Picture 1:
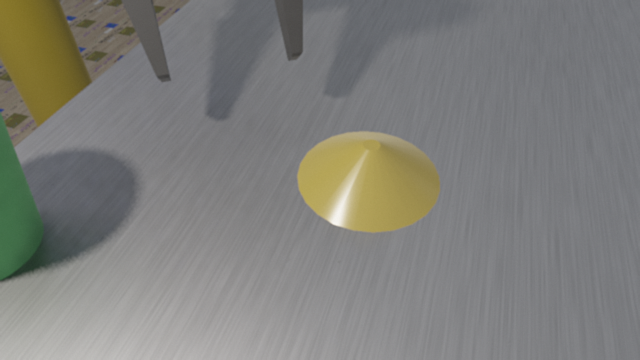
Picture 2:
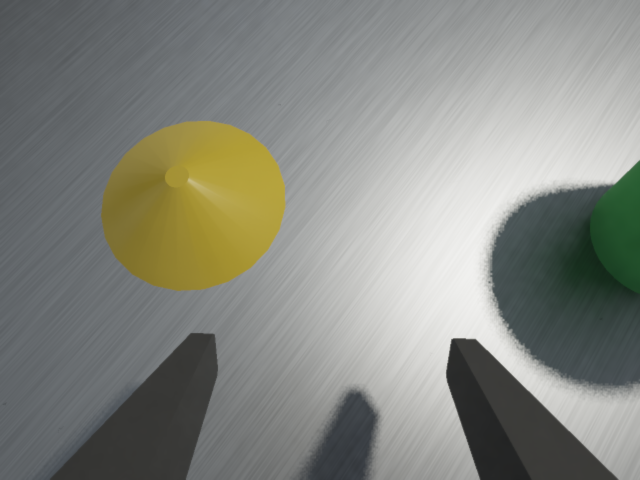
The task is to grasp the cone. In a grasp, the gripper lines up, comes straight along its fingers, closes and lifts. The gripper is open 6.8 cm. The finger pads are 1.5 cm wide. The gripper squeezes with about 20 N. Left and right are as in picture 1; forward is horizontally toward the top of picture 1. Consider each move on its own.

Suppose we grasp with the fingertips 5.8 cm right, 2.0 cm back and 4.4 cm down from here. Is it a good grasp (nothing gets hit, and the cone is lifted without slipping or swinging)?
No.

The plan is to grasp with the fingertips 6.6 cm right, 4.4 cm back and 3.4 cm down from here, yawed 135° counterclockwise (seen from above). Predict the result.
A finger hits the cone on the way in.
